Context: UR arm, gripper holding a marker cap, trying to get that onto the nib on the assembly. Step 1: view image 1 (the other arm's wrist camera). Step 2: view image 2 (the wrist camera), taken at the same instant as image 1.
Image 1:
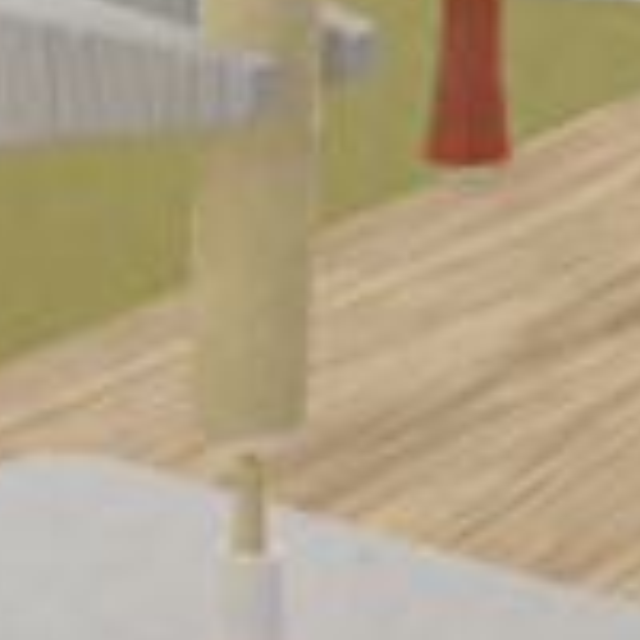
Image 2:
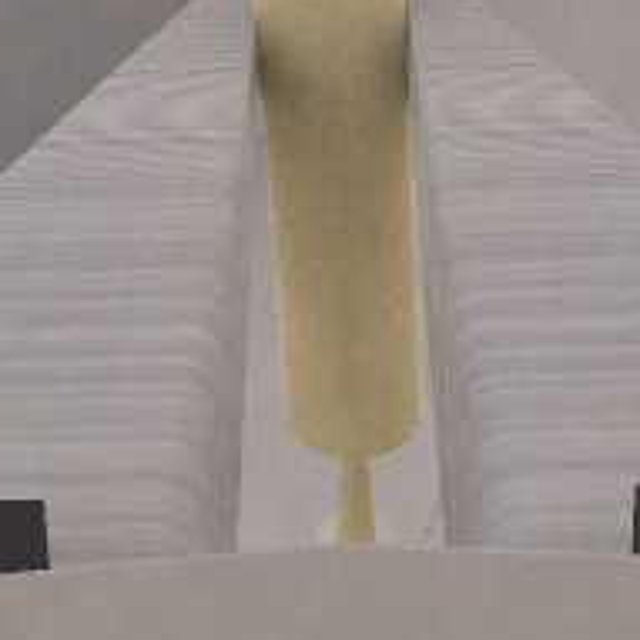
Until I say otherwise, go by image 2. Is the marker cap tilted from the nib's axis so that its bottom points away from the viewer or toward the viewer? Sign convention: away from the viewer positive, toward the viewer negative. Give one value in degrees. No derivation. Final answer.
0
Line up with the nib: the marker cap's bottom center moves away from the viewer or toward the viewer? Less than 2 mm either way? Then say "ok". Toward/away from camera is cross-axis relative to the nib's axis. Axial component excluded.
ok
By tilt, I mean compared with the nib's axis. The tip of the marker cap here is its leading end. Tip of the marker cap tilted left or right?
Right
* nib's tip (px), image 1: (249,458)
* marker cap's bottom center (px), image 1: (249,421)
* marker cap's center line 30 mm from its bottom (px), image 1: (259,25)
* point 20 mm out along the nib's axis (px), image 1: (249,205)
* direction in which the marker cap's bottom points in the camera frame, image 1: [0.01, 0.89, 0.46]
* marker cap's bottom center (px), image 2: (354,411)
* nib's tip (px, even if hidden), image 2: (354,448)
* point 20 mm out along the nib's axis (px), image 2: (350,193)
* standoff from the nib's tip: 3.1 mm
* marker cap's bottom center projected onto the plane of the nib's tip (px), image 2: (355,448)
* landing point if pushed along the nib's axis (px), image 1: (249,459)
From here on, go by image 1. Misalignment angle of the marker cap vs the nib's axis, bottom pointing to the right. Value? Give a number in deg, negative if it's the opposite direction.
-1
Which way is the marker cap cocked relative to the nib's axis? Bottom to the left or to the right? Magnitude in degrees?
left, 1°
